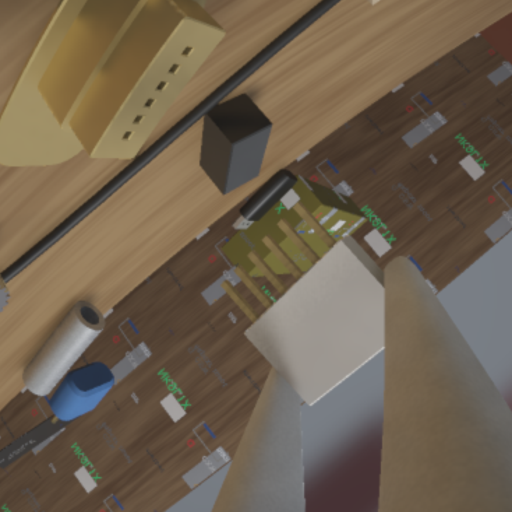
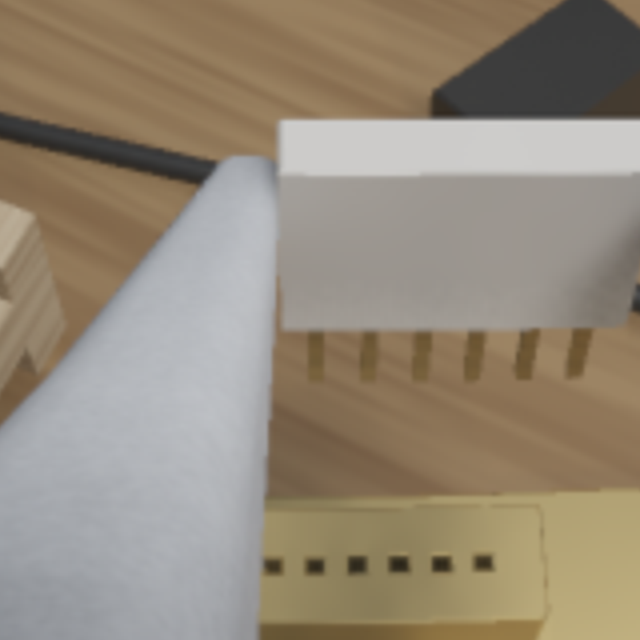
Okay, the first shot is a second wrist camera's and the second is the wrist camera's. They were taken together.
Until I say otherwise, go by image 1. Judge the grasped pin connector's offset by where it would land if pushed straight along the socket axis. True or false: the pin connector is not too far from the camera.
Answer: False

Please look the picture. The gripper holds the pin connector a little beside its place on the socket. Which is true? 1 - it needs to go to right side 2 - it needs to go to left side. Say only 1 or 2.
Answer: 1

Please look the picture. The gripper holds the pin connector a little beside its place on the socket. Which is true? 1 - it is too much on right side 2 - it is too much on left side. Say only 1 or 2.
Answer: 2

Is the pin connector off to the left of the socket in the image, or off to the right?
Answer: It's off to the left.

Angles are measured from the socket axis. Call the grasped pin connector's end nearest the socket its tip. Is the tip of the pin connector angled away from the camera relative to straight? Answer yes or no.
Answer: no

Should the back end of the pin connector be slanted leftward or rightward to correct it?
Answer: It should be slanted leftward.

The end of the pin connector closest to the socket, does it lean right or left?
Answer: It leans left.

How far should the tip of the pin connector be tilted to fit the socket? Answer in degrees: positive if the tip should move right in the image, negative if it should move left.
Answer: +3°
